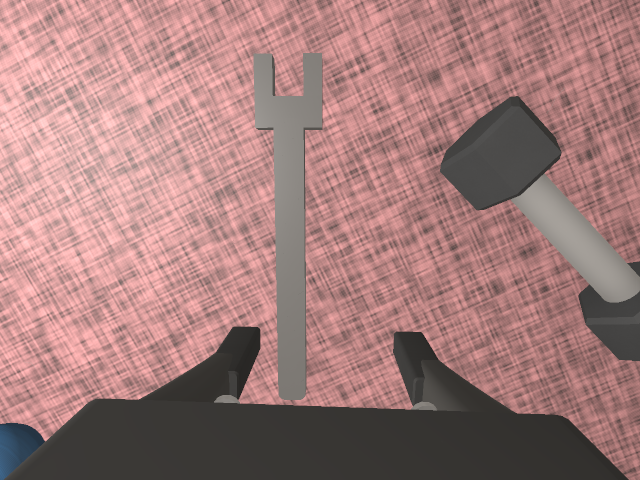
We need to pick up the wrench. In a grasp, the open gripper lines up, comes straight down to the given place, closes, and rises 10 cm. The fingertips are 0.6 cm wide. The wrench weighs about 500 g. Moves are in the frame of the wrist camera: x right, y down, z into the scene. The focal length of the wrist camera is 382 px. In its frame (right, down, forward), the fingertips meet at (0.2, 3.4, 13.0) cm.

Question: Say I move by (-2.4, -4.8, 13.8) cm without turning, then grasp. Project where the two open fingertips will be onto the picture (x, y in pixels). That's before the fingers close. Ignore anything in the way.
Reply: (256, 219) and (320, 221)

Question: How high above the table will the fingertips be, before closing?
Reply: 0.5 cm

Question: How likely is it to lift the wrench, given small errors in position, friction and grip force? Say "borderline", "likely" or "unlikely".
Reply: likely

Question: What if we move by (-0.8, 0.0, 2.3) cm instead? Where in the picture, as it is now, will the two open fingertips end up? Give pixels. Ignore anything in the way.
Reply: (249, 323) and (361, 327)

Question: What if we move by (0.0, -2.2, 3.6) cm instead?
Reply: (273, 267) and (377, 270)

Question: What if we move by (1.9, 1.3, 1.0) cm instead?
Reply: (317, 366) and (441, 370)

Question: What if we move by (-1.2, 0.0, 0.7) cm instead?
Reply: (230, 333) and (355, 337)
